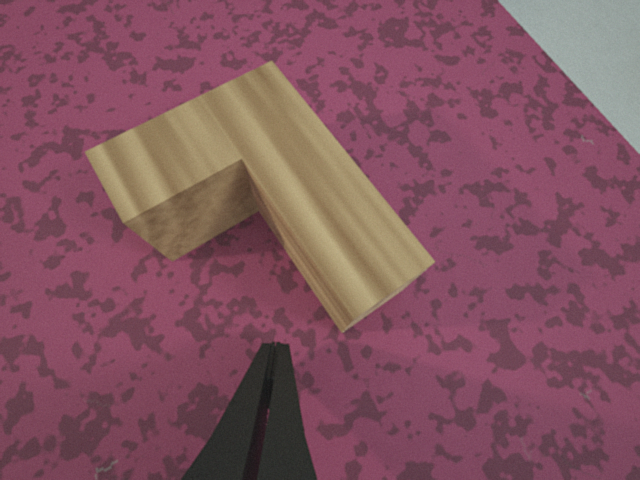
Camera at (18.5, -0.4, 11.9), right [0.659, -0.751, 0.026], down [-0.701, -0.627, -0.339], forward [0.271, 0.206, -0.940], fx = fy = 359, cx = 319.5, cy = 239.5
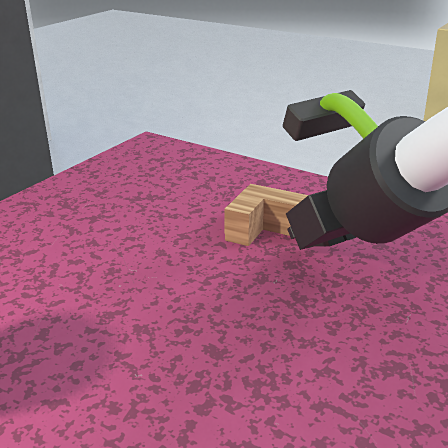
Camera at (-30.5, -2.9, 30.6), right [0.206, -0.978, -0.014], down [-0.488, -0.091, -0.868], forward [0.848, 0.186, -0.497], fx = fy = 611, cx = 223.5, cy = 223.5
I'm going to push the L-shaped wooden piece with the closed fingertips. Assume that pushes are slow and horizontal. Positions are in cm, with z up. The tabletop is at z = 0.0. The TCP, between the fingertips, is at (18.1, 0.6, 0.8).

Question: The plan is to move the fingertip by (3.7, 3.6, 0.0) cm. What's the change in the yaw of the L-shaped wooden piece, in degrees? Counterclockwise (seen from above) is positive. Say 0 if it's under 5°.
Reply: 12
